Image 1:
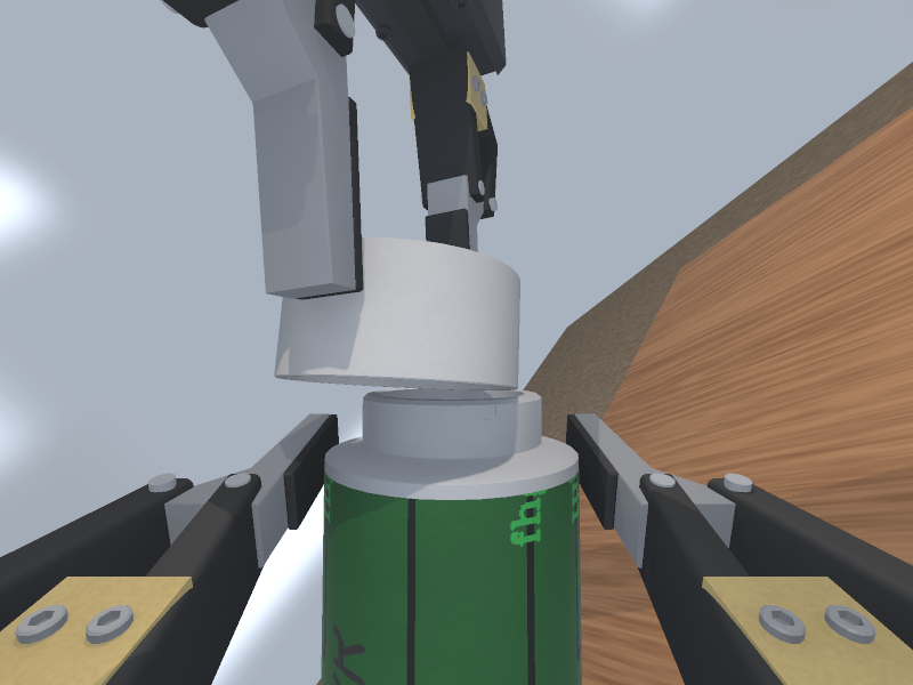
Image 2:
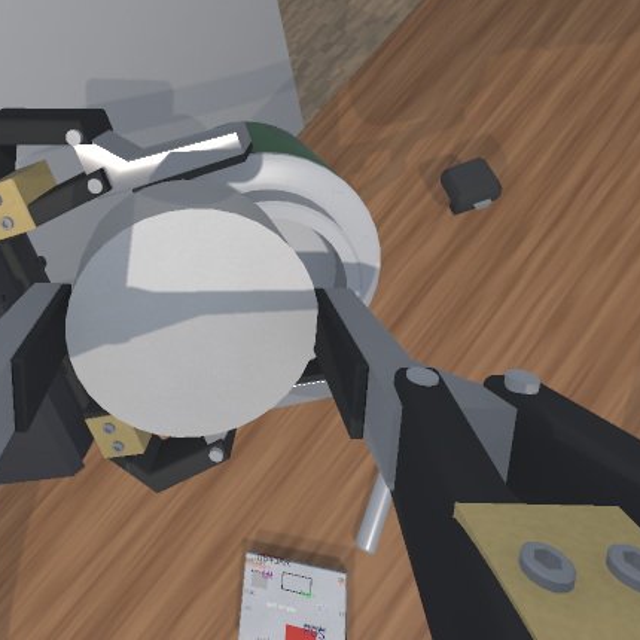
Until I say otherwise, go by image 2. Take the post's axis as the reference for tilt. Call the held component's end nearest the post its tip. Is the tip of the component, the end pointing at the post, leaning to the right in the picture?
No

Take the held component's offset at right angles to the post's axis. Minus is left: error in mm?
-23 mm

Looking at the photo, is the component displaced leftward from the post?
Yes

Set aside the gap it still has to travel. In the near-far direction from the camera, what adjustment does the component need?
Move it farther from the camera.

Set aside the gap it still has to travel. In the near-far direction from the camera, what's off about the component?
It's too near the camera.

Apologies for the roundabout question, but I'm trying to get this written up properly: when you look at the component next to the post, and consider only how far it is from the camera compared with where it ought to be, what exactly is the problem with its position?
It's too close to the camera
